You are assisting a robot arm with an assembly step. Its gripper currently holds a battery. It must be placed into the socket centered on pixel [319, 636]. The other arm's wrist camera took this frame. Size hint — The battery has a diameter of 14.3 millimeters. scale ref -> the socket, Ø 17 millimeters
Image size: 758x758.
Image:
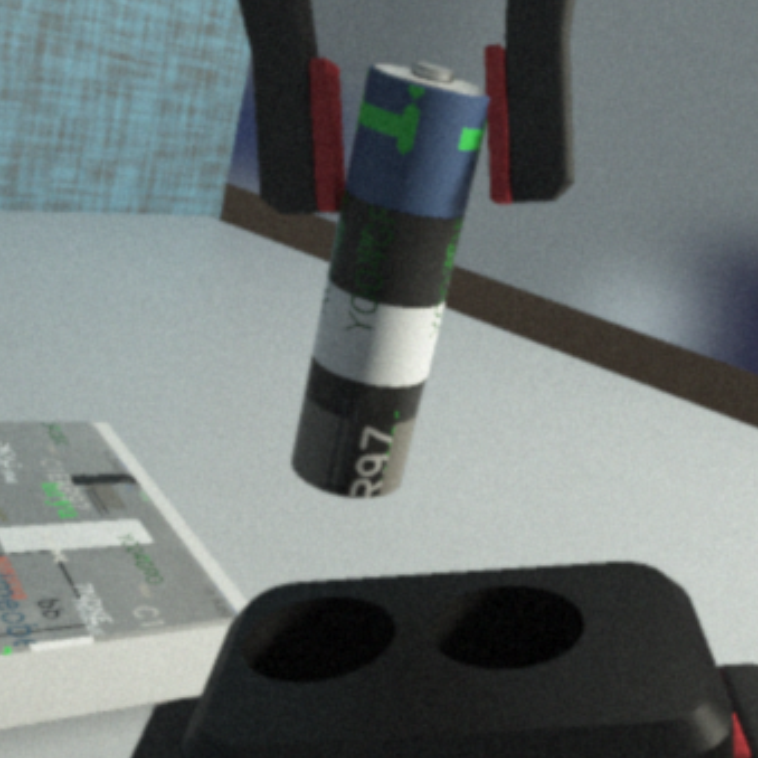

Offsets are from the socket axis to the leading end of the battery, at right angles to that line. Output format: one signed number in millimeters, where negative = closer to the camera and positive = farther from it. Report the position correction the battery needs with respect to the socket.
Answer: -20.4

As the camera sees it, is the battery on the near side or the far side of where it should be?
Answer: the far side

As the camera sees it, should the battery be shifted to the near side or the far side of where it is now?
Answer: the near side

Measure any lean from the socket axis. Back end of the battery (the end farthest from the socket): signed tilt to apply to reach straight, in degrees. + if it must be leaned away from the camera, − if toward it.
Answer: 6°

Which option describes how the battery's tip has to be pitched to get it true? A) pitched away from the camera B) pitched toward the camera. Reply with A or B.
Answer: B

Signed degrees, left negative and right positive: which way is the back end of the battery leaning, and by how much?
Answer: +17°

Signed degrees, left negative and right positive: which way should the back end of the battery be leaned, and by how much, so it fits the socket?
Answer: -17°

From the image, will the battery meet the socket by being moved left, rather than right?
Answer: Yes
